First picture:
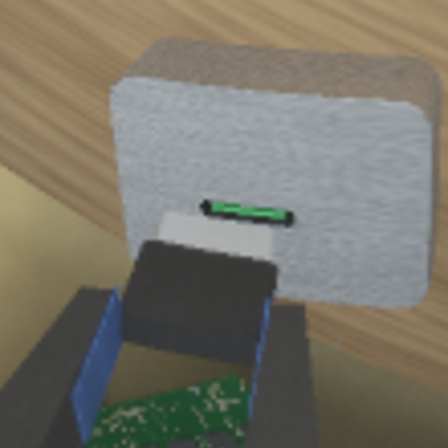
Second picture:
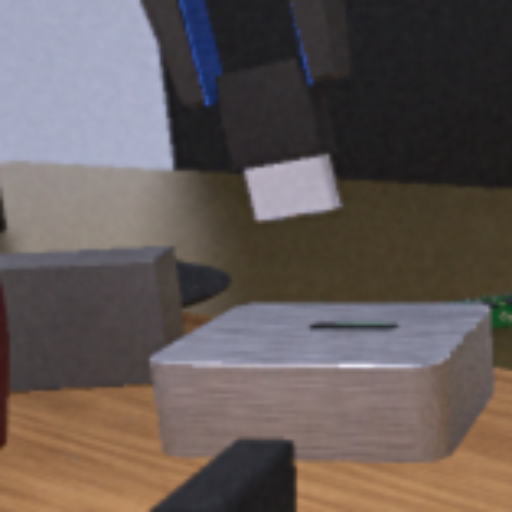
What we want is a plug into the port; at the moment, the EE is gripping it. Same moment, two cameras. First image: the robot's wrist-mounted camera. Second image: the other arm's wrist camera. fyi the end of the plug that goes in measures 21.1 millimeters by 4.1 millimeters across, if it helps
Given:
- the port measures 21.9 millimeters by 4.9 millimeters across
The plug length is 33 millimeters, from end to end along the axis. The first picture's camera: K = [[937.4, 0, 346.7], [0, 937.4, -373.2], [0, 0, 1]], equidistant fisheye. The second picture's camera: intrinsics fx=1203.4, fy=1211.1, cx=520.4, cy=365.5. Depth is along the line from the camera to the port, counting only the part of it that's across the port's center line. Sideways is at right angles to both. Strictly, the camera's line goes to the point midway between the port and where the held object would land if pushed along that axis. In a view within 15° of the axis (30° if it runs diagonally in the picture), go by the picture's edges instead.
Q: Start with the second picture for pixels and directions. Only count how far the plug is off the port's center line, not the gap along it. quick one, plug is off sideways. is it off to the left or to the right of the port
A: to the left
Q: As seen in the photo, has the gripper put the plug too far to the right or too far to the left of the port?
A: It has put it too far to the left.
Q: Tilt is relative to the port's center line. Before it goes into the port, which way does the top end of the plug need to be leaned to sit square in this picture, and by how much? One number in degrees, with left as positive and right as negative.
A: -8°
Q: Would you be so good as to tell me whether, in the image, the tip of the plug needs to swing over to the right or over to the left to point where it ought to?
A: It needs to swing 8° over to the left.
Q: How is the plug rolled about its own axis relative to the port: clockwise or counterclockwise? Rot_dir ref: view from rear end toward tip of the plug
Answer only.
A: clockwise
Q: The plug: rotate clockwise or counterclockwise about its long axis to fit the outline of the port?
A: counterclockwise
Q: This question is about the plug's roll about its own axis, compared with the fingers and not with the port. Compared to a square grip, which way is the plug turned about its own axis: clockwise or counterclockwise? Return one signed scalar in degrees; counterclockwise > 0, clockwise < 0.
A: -9
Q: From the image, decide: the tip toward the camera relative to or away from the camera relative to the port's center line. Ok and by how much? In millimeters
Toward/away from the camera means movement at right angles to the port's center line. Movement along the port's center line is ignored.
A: toward, 15.7 mm
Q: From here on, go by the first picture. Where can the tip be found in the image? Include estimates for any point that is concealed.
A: (218, 228)
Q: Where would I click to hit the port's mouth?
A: (247, 213)
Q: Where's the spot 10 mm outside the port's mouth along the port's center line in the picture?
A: (234, 238)
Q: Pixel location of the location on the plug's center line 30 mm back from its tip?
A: (192, 330)
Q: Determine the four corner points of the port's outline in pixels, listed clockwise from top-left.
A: (199, 198), (295, 210), (296, 228), (201, 215)
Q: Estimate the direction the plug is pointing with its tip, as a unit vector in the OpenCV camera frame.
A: [0.02, 0.01, 1.00]
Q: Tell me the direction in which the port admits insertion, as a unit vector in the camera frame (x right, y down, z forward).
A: [0.17, 0.01, 0.98]
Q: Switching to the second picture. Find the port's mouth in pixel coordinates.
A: (353, 326)
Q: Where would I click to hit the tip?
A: (298, 214)
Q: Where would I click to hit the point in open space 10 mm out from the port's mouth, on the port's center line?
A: (350, 286)
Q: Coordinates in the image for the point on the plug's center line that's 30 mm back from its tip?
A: (265, 78)
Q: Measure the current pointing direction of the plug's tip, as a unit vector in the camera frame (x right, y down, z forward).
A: [0.19, 0.95, 0.25]
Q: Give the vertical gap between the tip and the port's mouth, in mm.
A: 30.8 mm
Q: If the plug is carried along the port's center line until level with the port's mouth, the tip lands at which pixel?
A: (311, 346)
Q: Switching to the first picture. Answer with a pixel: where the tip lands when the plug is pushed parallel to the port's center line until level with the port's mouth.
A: (261, 149)
